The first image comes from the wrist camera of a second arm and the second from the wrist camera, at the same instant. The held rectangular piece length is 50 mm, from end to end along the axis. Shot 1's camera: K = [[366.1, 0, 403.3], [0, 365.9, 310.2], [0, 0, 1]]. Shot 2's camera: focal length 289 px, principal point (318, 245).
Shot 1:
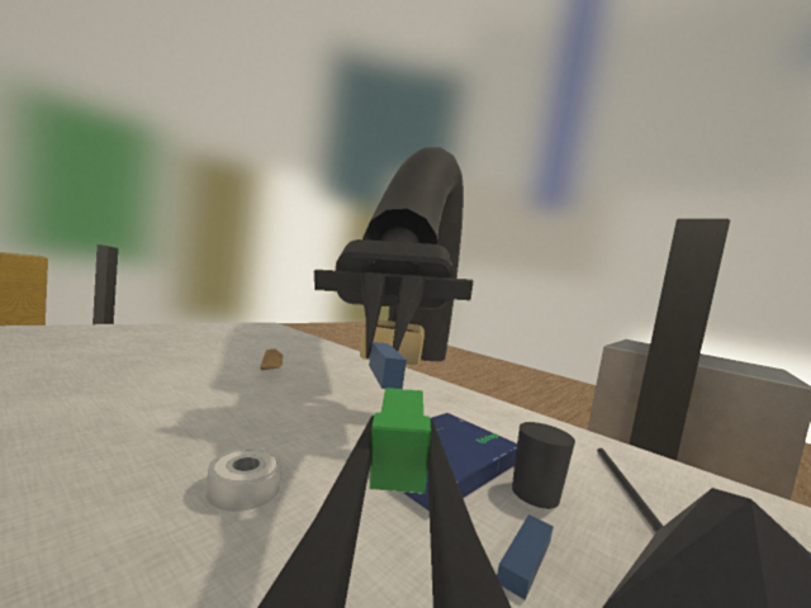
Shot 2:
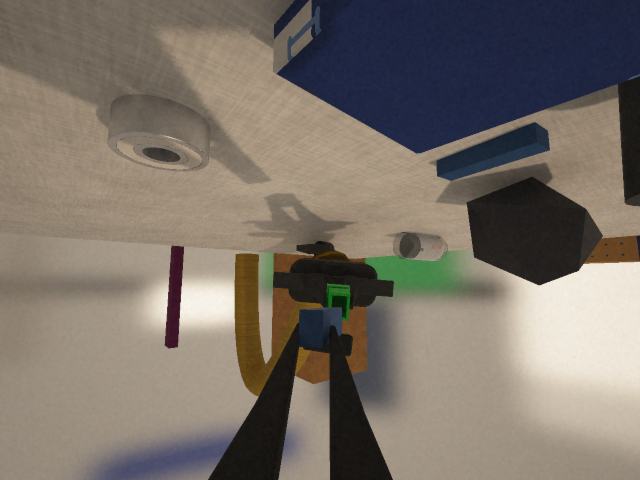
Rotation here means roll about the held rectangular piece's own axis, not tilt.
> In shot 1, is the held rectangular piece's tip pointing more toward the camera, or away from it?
toward
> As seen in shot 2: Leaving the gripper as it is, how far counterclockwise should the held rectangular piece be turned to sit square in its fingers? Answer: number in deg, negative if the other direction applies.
-4
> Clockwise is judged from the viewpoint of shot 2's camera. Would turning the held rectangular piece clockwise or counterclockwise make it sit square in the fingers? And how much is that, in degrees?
4 degrees clockwise
